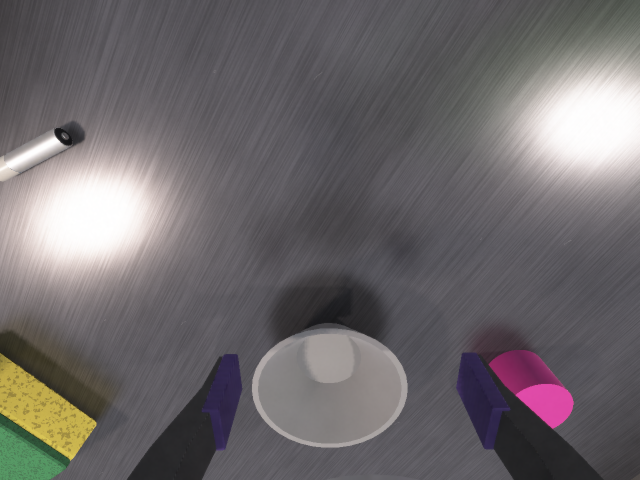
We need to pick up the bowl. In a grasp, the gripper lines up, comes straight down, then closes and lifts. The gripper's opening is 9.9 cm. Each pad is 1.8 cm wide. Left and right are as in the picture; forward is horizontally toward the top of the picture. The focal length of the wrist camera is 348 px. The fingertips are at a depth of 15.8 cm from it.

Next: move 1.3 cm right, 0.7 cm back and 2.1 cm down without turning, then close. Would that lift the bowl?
No

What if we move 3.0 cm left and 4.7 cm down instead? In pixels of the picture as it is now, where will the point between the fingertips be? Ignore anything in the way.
(291, 312)

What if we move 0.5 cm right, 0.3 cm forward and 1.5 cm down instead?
(356, 345)

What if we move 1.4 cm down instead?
(347, 351)
